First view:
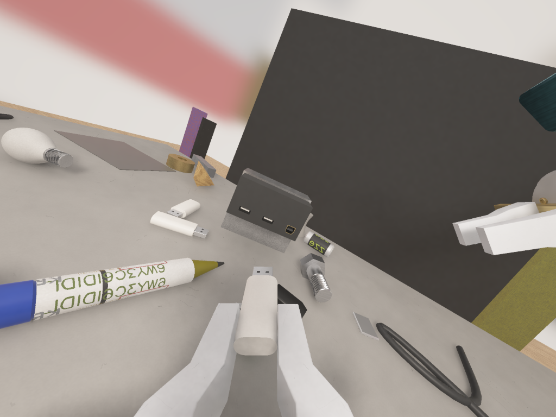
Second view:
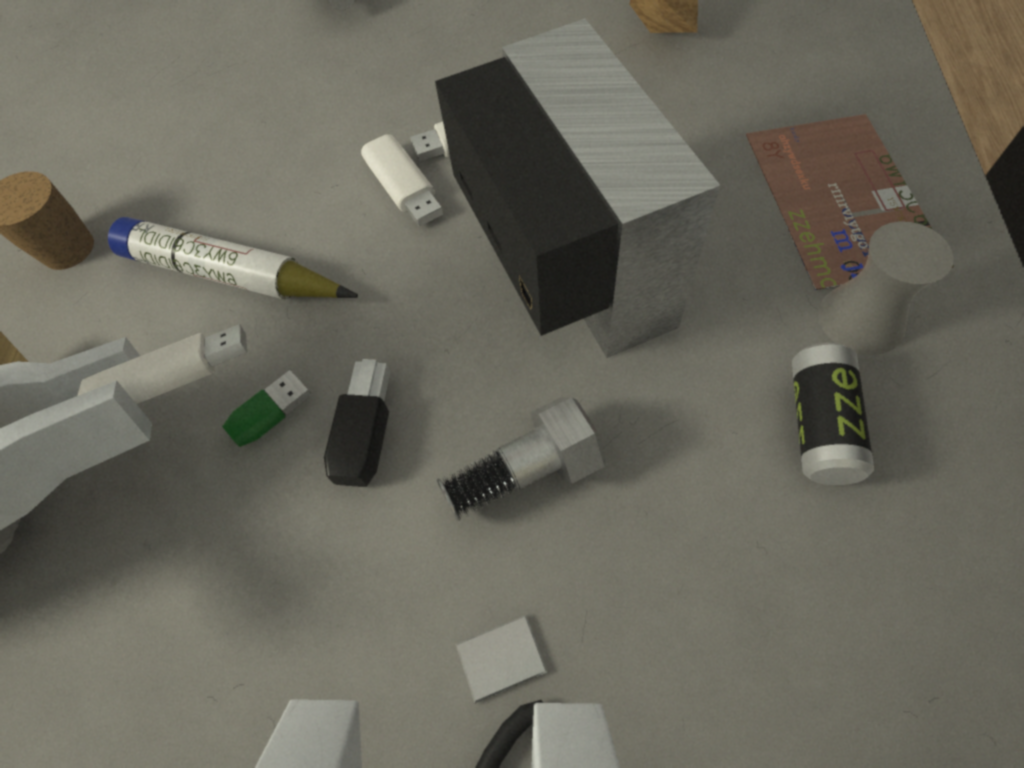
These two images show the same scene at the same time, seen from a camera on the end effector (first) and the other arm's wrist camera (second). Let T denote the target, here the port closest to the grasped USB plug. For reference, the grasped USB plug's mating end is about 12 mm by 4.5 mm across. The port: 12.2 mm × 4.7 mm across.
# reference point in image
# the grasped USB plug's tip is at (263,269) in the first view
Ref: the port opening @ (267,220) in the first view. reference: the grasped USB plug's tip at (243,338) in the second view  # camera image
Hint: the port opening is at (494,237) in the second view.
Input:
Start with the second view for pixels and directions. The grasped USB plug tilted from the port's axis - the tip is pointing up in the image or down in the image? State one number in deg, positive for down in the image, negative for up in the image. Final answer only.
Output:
-1
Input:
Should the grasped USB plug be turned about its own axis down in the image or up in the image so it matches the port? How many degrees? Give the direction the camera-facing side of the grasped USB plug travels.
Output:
23° down
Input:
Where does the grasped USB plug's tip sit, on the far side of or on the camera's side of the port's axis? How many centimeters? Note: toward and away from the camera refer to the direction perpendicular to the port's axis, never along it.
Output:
0.09 cm to the camera's side
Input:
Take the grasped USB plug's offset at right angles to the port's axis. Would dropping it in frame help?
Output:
No
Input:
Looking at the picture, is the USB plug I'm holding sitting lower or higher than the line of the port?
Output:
lower
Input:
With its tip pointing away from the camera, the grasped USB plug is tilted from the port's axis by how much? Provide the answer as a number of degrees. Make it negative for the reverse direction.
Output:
0
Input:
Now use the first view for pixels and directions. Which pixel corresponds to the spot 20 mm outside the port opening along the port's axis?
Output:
(266,227)
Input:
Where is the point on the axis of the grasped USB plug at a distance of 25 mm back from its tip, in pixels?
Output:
(260,298)
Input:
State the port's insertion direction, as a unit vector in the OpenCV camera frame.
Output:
[0.00, -0.28, 0.96]
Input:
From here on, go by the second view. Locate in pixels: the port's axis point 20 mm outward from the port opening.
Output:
(440,258)
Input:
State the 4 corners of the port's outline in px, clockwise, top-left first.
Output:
(487,220), (501,245), (502,254), (488,229)
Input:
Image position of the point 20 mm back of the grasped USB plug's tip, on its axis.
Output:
(183,362)
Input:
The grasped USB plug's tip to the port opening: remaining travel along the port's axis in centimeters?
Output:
8.87 cm
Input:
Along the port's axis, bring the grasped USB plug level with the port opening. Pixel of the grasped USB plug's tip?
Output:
(496,240)
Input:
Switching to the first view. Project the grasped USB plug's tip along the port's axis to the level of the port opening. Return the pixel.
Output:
(268,220)
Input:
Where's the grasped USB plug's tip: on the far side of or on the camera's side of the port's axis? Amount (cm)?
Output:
0.04 cm to the far side
